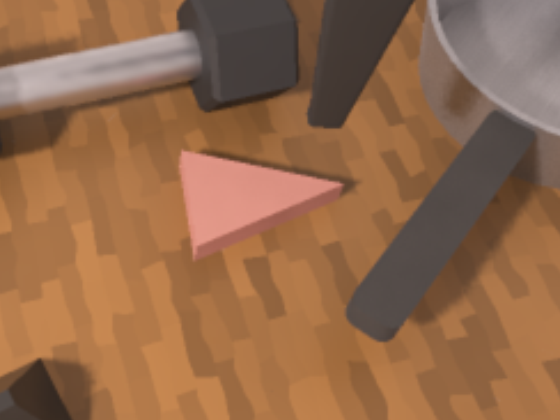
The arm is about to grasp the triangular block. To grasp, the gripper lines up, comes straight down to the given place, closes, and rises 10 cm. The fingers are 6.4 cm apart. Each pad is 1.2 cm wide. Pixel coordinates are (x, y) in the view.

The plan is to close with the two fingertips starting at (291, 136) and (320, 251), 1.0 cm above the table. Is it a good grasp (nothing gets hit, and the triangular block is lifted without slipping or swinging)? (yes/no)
yes
